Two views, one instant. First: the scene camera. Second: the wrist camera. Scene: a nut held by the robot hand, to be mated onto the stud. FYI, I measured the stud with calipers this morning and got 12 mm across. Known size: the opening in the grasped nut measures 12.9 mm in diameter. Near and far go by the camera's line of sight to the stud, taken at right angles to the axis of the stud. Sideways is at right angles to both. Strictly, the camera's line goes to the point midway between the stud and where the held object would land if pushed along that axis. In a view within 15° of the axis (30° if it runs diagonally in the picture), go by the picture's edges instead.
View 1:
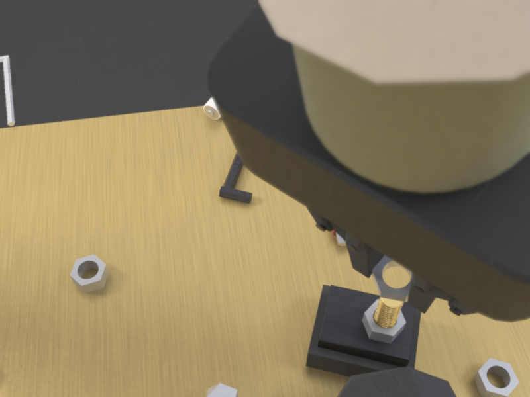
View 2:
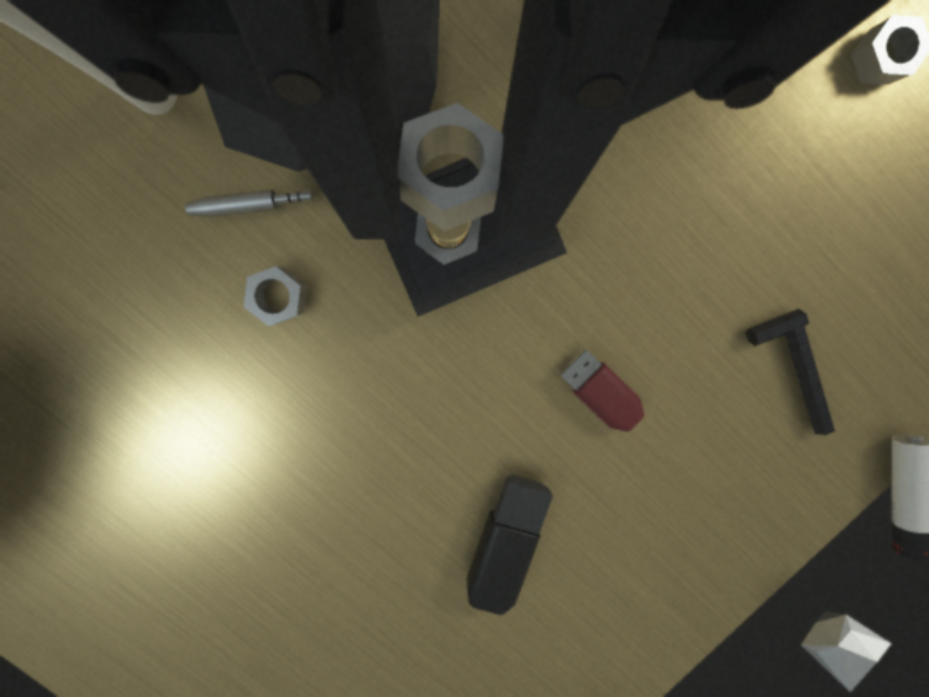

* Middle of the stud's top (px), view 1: (392, 296)
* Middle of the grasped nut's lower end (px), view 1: (396, 279)
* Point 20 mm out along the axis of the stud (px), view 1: (399, 277)
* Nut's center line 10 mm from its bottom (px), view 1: (396, 274)
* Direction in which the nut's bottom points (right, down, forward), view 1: [0.16, 0.37, 0.92]
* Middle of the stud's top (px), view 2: (448, 218)
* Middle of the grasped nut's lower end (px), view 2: (450, 181)
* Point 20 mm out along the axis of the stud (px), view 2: (449, 208)
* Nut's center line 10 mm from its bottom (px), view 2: (450, 156)
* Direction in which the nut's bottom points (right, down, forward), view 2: [-0.03, 0.15, 0.99]
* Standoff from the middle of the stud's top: 25 mm
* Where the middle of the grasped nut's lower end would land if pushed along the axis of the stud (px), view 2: (449, 200)
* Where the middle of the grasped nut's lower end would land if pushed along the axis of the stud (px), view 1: (387, 303)
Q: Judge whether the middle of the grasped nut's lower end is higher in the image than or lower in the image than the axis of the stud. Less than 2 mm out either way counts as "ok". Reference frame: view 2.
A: Higher
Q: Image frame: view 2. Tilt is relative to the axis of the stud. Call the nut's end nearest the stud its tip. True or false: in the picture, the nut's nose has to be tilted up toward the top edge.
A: True
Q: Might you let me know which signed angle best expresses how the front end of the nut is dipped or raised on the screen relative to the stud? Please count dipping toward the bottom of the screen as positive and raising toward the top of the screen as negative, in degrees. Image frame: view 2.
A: +17°
